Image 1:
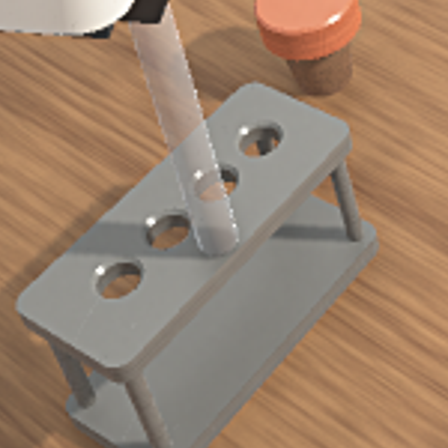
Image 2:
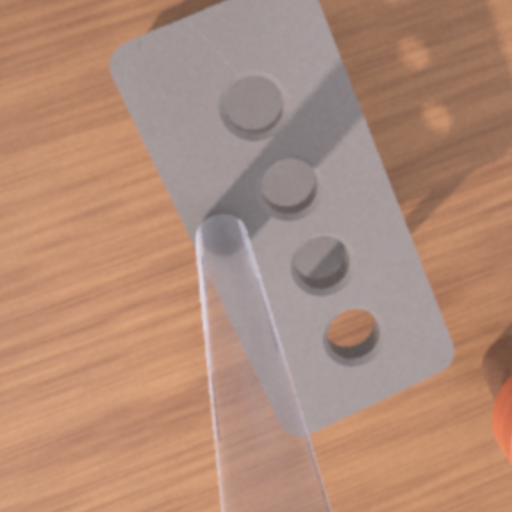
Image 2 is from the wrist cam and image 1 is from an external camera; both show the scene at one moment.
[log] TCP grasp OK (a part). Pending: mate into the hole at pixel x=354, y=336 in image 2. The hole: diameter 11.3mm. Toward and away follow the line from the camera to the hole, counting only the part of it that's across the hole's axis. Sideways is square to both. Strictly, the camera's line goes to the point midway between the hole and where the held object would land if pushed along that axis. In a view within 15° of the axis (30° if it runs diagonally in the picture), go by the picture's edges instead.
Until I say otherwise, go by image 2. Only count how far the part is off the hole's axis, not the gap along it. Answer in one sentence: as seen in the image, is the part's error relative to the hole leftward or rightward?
Its error is leftward.
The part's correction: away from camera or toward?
Away from the camera.
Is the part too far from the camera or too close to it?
Too close to the camera, by 29.2 mm.
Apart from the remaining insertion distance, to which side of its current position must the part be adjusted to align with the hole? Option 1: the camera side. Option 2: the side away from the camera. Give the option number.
2
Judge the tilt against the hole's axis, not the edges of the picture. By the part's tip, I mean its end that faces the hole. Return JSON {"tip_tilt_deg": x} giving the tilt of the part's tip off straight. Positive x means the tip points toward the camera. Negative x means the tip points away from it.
{"tip_tilt_deg": 3}
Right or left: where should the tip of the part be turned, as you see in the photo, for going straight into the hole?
right
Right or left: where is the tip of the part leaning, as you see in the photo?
left
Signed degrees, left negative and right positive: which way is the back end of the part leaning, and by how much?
+3°
